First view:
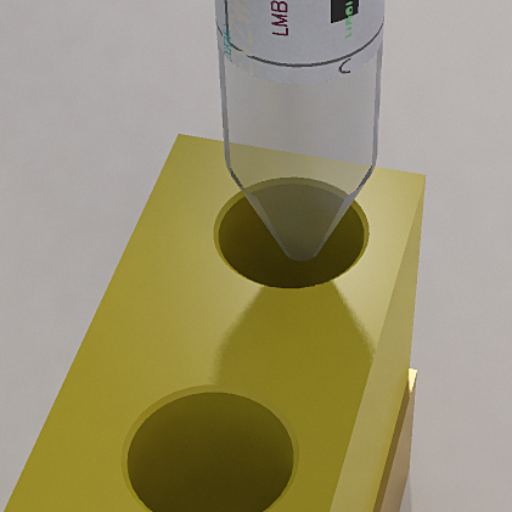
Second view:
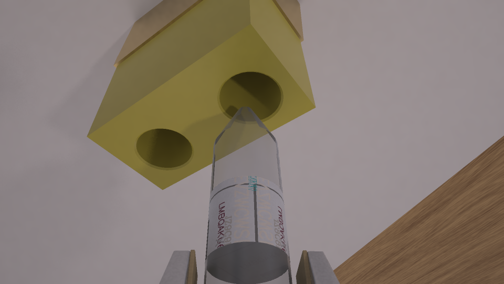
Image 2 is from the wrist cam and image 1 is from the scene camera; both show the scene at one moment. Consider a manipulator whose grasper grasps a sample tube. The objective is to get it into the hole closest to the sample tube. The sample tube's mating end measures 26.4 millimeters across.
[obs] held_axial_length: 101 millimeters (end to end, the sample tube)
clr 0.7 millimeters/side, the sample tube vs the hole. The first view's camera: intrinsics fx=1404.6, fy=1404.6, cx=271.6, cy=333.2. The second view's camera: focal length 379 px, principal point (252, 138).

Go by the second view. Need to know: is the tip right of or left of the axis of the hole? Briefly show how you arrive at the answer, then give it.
Tip at (245, 112), hole at (250, 99)
Gap along the axis ≈ 1.7 mm
Pushed straight in, it lands at (245, 109)
Its miss has a component of 5.5 px left
Scale that way ≈ 2.21 px/mm
Offset = 5.5 / 2.21 = 2.5 mm
Answer: left

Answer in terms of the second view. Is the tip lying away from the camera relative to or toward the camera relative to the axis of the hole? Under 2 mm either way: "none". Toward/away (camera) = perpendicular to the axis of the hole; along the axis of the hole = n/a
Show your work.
The second view: tip at (245, 112), hole at (250, 99)
The first view: tip at (301, 248), hole at (291, 230)
Let g be the gap along the axis, d the offset away from the second view's camera, and s the offset to the right in the second view
s ≈ -2.5 mm
In the second view it looks 5.7 mm out along the axis: 0.61 g + 0.8 d + 0.01 s = 5.7
In the first view it looks -3.2 mm out along the axis: 0.7 g - 0.55 d + 0.46 s = -3.2
Solving: g = 1.7 mm, d = 5.9 mm
Answer: away
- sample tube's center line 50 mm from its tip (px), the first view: (300, 29)
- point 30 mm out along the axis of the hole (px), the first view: (289, 109)
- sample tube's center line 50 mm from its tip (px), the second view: (246, 200)
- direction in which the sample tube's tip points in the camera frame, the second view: [-0.02, -0.69, 0.73]
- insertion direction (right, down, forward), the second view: [-0.02, -0.69, 0.73]
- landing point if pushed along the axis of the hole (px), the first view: (301, 254)

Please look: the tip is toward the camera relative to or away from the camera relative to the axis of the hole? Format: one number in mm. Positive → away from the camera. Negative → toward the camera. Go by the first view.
-6.1

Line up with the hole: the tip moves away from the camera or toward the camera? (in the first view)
away
